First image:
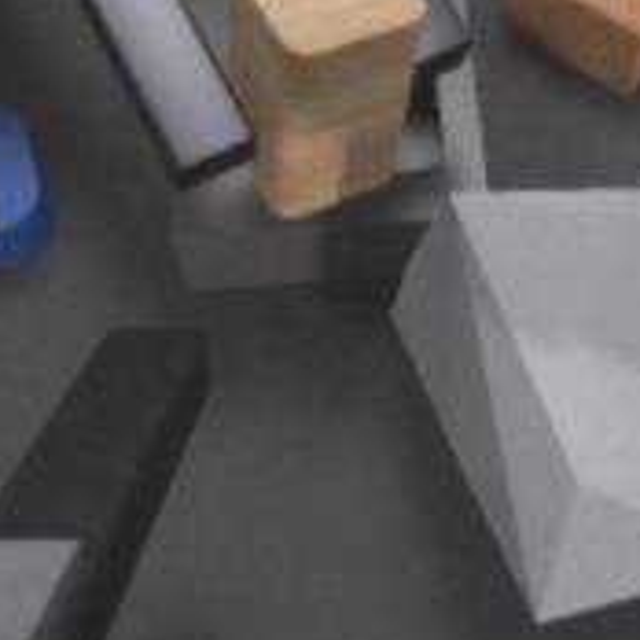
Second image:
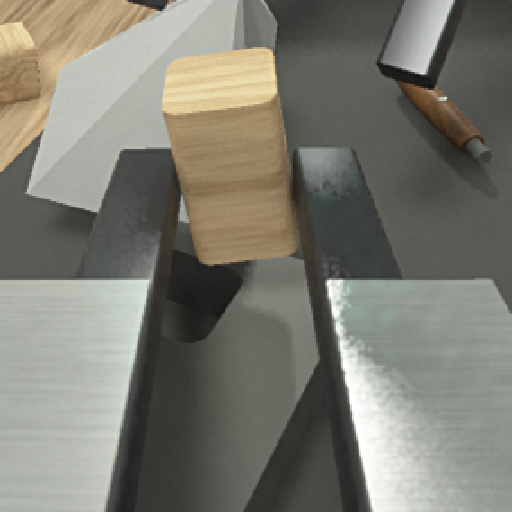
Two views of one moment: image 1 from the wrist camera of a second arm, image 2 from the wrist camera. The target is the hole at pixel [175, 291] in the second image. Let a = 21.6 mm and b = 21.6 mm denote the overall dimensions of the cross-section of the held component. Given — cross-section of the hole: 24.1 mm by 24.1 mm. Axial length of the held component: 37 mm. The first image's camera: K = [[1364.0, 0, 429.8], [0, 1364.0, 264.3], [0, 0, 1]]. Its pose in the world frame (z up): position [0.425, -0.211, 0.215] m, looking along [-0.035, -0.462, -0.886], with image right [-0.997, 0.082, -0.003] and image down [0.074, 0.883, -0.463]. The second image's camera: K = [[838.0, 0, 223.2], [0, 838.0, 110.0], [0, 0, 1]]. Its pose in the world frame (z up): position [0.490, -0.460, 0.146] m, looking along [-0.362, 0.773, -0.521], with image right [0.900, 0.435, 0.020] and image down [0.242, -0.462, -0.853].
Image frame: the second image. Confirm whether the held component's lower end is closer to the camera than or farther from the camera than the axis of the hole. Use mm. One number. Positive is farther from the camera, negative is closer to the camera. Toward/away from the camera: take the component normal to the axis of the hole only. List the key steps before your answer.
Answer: The second image: tip at (247, 226), hole at (175, 291)
The first image: tip at (309, 150), hole at (370, 112)
Let g be the gap along the axis, d the offset away from the second image's camera, and s the offset to the right in the second image
s ≈ 15.3 mm
In the second image it looks 13.3 mm out along the axis: 0.72 g + 0.69 d - 0.04 s = 13.3
In the first image it looks -5.3 mm out along the axis: 0.56 g - 0.75 d - 0.36 s = -5.3
Solving: g = 11.4 mm, d = 8.2 mm
Answer: 8.2
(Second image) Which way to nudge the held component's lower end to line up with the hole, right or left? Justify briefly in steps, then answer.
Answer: Tip at (247, 226), hole at (175, 291)
Gap along the axis ≈ 11.4 mm
Pushed straight in, it lands at (245, 266)
Its miss has a component of 69.8 px right
Scale that way ≈ 4.56 px/mm
Offset = 69.8 / 4.56 = 15.3 mm
Answer: left
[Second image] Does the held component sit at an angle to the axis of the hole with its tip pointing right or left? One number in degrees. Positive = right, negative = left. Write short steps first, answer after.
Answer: Tip at (247, 226)
30 mm back along its center line: (225, 111)
If it were straight, that would be at (252, 108)
The difference has a component of 27.1 px left
At about 5.06 px/mm, that's 27.1 / 5.06 = 5.4 mm
Its tail end leans asin(5.4 / 30) = 10° that way, so its tip points right
Answer: 10
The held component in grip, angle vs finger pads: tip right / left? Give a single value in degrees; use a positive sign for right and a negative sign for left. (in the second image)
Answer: 8
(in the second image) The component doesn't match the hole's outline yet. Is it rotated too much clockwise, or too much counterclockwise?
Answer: It's rotated too much counterclockwise.
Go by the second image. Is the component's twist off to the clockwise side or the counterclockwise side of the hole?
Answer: counterclockwise
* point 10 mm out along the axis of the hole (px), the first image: (368, 78)
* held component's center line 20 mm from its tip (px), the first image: (319, 67)
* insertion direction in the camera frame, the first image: [0.00, 0.46, 0.89]
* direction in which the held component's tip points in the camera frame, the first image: [-0.14, 0.55, 0.82]
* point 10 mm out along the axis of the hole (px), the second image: (174, 256)
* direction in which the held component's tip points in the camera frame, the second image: [0.16, 0.84, 0.53]
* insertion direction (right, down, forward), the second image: [-0.02, 0.85, 0.52]
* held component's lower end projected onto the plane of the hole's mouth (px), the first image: (315, 187)
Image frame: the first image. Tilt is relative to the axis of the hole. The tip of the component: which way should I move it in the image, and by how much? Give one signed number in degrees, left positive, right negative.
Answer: -9°
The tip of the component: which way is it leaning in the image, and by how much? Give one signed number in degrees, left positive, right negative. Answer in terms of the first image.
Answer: 9°
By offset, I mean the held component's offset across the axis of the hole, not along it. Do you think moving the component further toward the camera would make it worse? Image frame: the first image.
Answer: Yes
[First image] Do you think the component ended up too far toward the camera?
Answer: Yes
